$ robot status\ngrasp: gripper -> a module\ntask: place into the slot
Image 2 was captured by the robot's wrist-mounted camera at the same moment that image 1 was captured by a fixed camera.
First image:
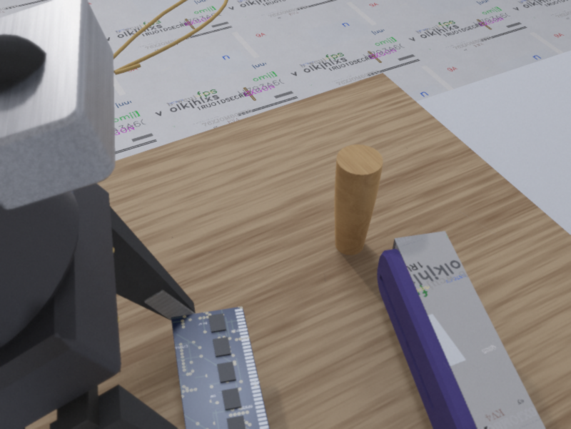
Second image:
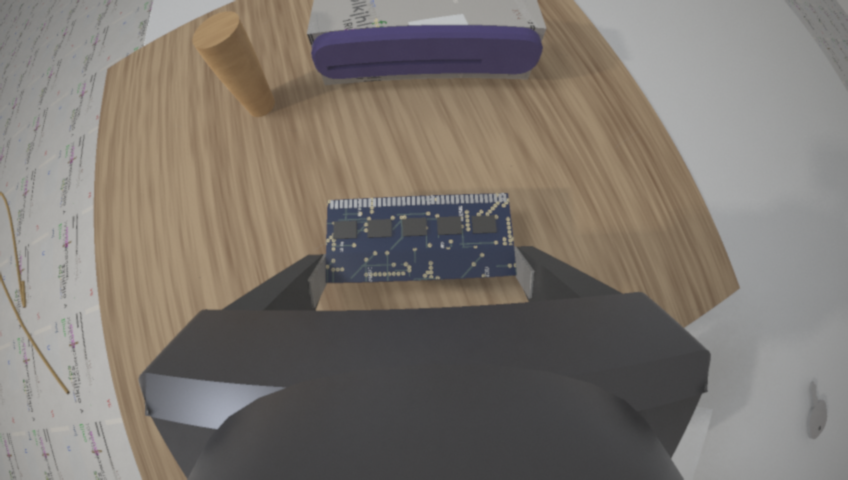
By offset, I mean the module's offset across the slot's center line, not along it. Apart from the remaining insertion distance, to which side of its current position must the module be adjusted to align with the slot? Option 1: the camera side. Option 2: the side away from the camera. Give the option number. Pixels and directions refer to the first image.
2
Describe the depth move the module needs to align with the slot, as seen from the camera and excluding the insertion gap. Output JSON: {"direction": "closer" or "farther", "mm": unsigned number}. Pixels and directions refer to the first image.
{"direction": "farther", "mm": 1.3}
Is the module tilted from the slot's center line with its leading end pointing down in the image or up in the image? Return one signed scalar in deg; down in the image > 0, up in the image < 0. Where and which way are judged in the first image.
0
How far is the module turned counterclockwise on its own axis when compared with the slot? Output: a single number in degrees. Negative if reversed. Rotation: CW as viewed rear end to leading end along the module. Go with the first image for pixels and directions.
0
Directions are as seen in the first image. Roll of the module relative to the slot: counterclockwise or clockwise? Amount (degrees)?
0°
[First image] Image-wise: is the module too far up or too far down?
Too far down
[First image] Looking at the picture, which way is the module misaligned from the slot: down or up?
Down
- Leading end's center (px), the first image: [257, 372]
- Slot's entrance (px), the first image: [404, 337]
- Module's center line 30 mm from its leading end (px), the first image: [191, 383]
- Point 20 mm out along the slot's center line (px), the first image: [363, 344]
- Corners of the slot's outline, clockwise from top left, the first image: [380, 274], [433, 406], [432, 410], [379, 278]
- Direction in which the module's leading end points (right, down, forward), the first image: [0.98, -0.13, 0.16]
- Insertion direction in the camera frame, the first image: [0.98, -0.13, 0.16]
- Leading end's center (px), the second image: [417, 196]
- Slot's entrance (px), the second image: [403, 62]
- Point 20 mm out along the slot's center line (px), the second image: [404, 93]
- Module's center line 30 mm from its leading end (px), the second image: [420, 267]
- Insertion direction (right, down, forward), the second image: [-0.04, -0.96, 0.27]
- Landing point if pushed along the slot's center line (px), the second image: [412, 64]
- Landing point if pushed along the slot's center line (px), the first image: [407, 346]
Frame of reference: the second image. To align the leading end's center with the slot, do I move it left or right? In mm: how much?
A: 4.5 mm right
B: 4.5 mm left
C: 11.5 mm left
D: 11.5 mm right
B
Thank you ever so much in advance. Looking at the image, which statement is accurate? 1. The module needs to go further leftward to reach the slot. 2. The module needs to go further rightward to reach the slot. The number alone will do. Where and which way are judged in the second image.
1
